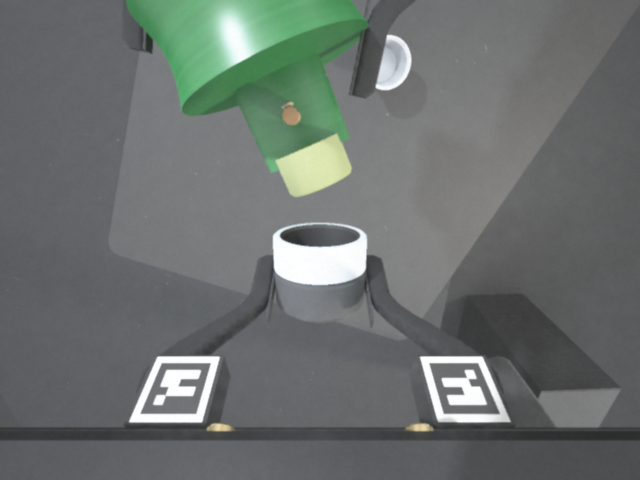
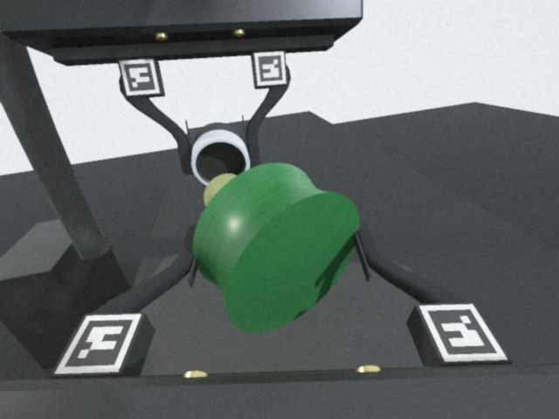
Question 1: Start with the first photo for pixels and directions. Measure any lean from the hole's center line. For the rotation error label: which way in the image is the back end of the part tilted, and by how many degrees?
Left, 23°

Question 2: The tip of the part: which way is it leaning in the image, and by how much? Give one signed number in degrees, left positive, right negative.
-23°

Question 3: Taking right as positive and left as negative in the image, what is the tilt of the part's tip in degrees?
23°

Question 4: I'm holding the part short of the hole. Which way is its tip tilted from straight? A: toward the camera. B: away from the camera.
B

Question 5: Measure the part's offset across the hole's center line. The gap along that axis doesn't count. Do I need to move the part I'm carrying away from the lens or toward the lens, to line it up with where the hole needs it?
I need to move it toward the lens.
